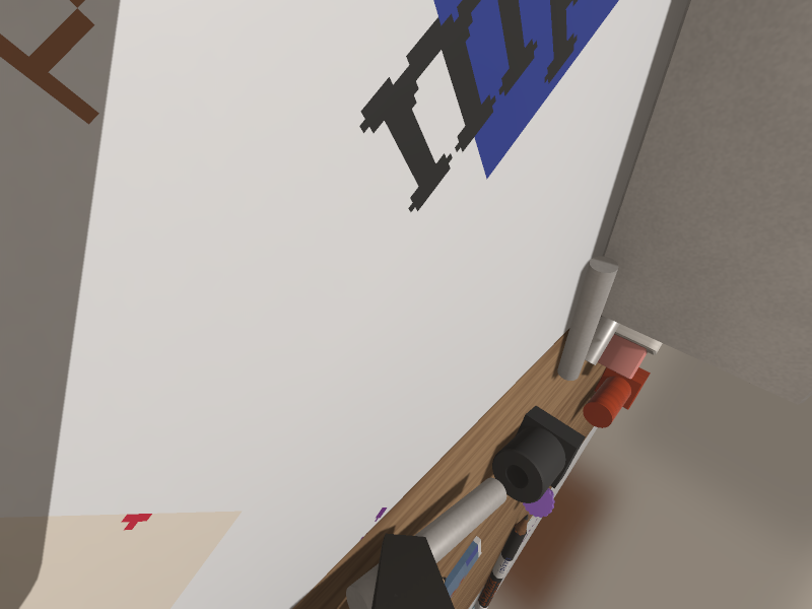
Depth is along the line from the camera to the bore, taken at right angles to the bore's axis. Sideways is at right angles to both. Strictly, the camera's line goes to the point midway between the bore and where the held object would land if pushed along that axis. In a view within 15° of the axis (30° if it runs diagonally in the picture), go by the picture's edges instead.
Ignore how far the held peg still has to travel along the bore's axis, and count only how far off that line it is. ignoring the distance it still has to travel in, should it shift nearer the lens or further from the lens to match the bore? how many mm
further from the lens, 2.8 mm

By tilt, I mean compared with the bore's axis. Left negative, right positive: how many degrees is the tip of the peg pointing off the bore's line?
4°

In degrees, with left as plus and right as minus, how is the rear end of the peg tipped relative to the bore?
+4°

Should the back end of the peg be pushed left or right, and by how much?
Right, 4°
